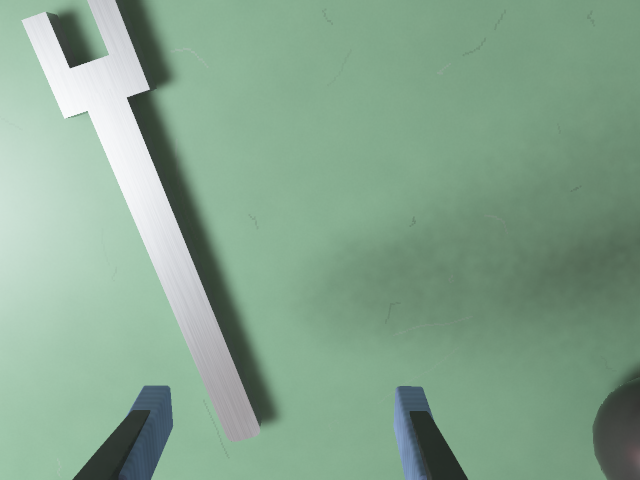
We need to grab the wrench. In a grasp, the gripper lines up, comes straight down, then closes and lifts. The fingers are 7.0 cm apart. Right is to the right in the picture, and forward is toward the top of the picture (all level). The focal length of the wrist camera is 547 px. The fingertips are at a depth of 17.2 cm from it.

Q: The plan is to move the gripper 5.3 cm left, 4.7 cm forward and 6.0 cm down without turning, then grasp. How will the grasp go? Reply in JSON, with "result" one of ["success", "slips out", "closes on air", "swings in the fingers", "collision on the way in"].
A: {"result": "success"}
